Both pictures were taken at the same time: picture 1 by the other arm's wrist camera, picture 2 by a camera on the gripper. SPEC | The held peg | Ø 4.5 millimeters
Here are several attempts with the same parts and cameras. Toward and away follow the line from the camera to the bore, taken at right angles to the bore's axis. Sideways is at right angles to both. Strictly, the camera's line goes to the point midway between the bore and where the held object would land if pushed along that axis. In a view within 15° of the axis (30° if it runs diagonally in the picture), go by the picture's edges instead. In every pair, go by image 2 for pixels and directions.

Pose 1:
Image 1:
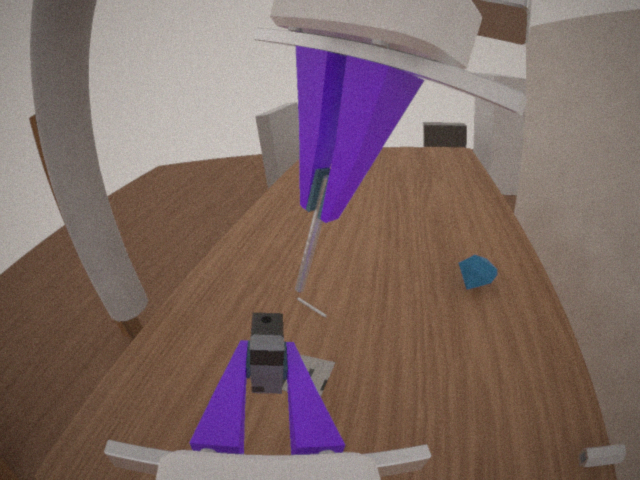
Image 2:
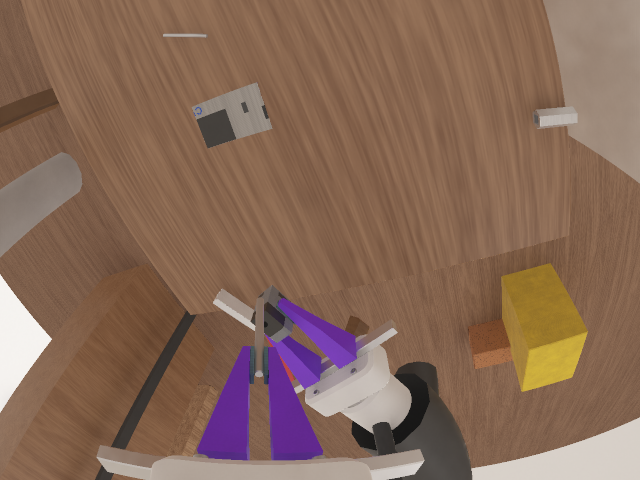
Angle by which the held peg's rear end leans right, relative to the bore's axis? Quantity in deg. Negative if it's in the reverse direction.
8
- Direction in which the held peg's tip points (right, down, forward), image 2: [-0.14, -0.40, 0.91]

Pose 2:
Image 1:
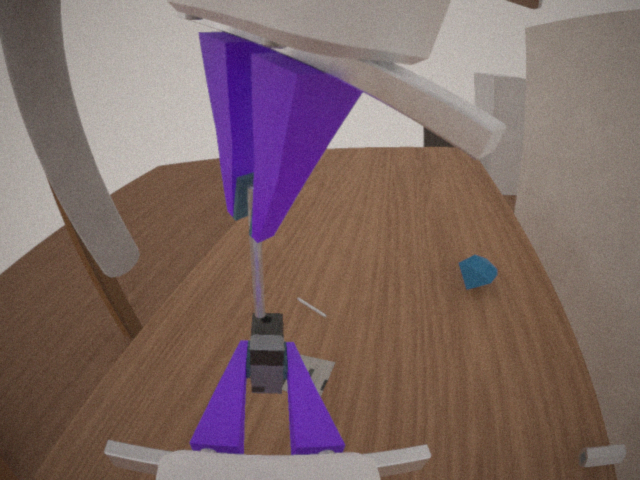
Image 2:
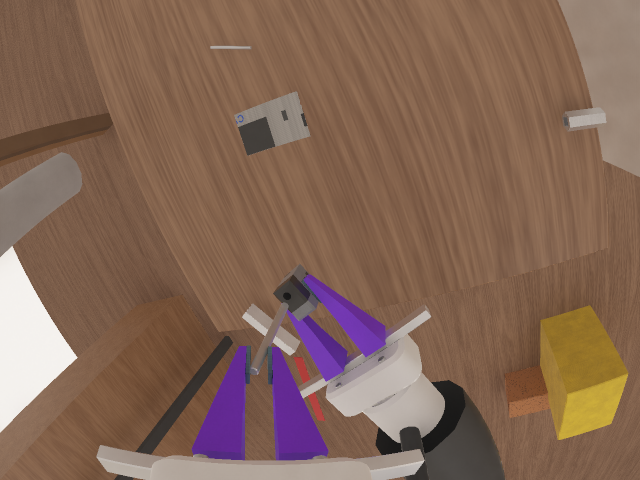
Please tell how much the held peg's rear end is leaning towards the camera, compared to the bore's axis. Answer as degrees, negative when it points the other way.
-4
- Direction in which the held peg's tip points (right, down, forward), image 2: [0.14, -0.32, 0.94]

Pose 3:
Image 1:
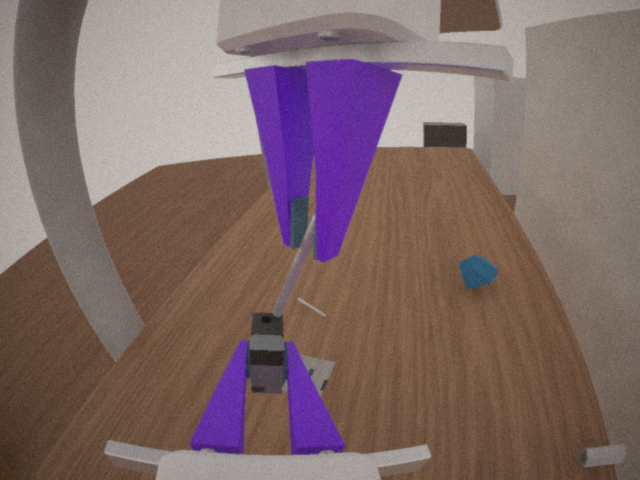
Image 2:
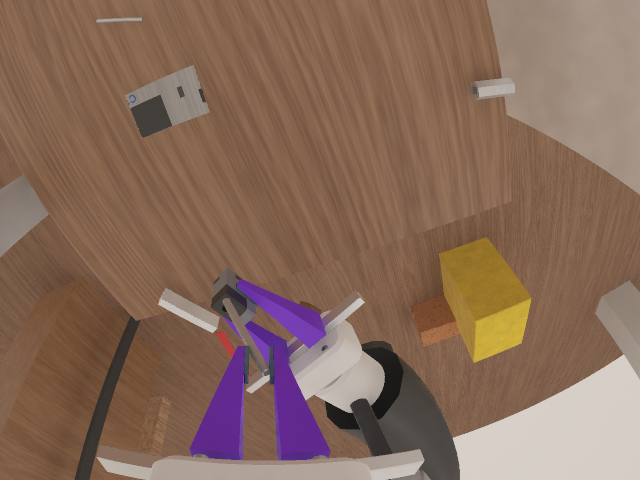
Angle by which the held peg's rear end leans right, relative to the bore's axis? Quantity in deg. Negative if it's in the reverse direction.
19
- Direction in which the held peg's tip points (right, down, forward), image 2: [-0.52, -0.40, 0.76]

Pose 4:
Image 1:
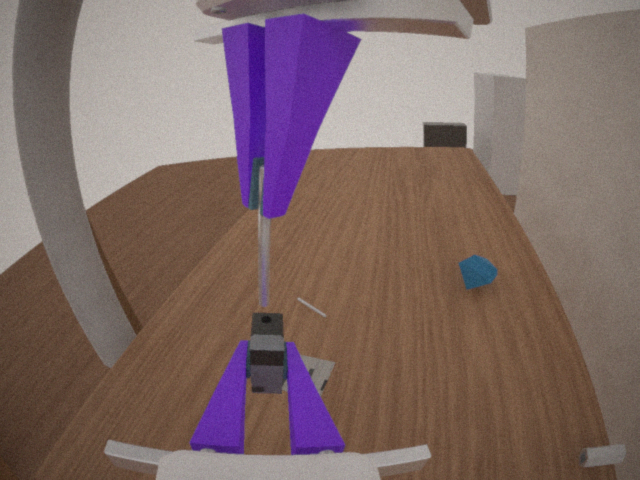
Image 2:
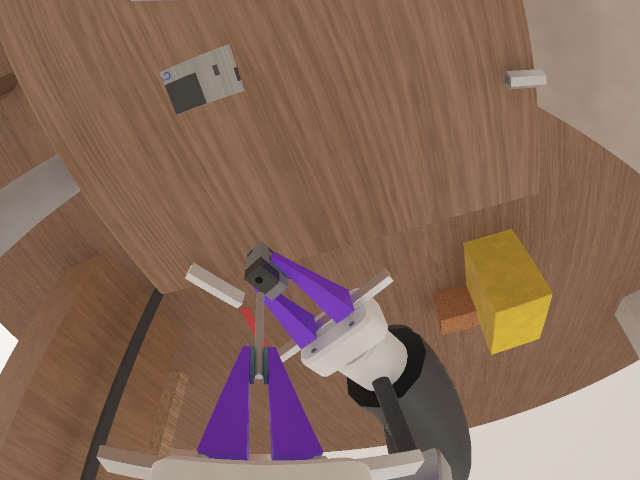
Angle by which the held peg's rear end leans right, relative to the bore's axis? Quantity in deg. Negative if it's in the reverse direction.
0
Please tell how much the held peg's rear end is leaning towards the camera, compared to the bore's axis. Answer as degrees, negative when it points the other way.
-2
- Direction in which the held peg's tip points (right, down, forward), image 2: [-0.13, -0.49, 0.86]
